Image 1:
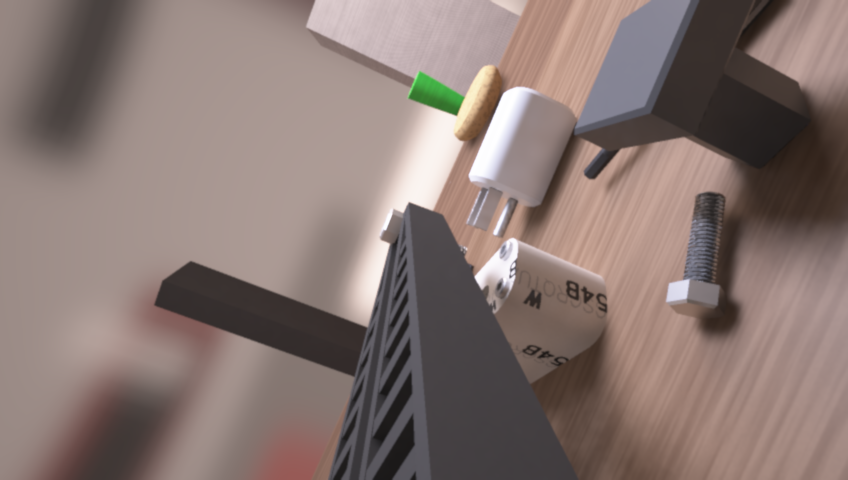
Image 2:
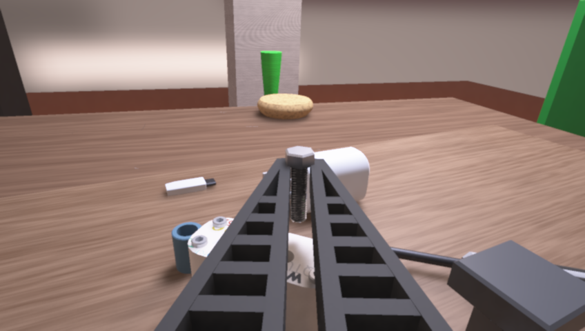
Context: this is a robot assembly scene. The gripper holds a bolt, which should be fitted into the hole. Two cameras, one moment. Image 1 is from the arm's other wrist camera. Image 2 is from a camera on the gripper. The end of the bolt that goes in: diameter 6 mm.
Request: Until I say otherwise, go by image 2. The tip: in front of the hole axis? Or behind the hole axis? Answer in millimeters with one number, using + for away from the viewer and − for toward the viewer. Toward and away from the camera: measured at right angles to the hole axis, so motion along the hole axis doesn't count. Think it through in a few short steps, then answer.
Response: Image 2: tip at [298, 218], hole at [283, 256]
Image 1: tip at [463, 255], hole at [483, 296]
Let g be the gap along the axis, d the offset away from image 2's camera, and s the offset to the right in image 2
s ≈ 4.8 mm
In image 2 it looks 13.5 mm out along the axis: 0.77 g + 0.64 d - 0.02 s = 13.5
In image 1 it looks -9.6 mm across the axis (down is positive): -0.54 d - 0.84 s = -9.6
Solving: g = 9.1 mm, d = 10.3 mm
Answer: 10.3
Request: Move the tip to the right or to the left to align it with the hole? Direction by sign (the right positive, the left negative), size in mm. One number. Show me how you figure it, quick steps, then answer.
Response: Tip at [298, 218], hole at [283, 256]
Gap along the axis ≈ 8.9 mm
Pushed straight in, it lands at [297, 238]
Its miss has a component of 13.0 px to the right
Scale that way ≈ 2.72 px/mm
Offset = 13.0 / 2.72 = 4.8 mm
Answer: -4.8
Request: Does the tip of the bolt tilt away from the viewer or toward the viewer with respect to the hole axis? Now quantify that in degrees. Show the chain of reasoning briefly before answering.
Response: Tip at [298, 218]
20 mm back along its center line: [299, 169]
If it were straight, that would be at [300, 170]
The difference has a component of 0.7 px away from the viewer
At about 1.2 px/mm, that's 0.7 / 1.2 = 0.6 mm
Its back end leans asin(0.6 / 20) = 2° that way, so its tip points toward the viewer
Answer: 2 deg toward
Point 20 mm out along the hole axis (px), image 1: [424, 272]
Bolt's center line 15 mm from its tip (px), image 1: [420, 237]
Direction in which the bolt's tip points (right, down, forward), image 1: [0.92, 0.38, 0.12]
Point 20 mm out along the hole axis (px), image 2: [284, 207]
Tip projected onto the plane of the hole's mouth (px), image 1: [488, 266]
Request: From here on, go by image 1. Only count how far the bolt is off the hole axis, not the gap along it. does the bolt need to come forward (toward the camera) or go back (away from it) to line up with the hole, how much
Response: forward, 6.6 mm
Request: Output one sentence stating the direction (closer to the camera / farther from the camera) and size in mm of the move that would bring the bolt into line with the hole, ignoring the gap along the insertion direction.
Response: Move it 6.6 mm closer to the camera.
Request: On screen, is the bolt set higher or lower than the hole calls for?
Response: higher
